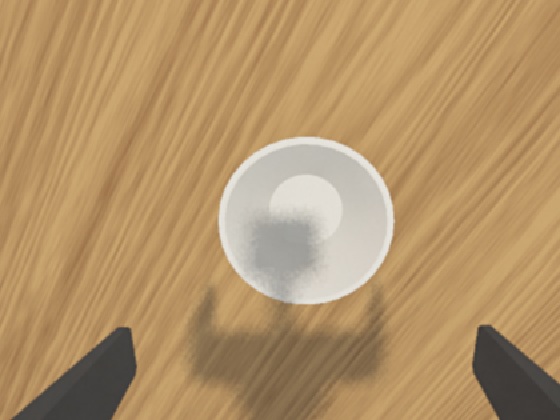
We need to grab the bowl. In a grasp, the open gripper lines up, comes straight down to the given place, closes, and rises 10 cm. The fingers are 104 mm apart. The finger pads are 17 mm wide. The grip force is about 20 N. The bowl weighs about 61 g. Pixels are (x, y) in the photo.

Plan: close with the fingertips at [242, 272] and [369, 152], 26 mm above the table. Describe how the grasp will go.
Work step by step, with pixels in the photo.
Way in: clear.
The fingers overlap it by 11 mm from their tips.
Width at the pads: 96 mm
Once gripped, the pads press on it head-on.
Weight: about 61 g
Center of mass: [305, 216], 3 mm horizontally from the middle of where it's gripped
The pads can hold that.
Answer: It's held firmly, and lifts cleanly.
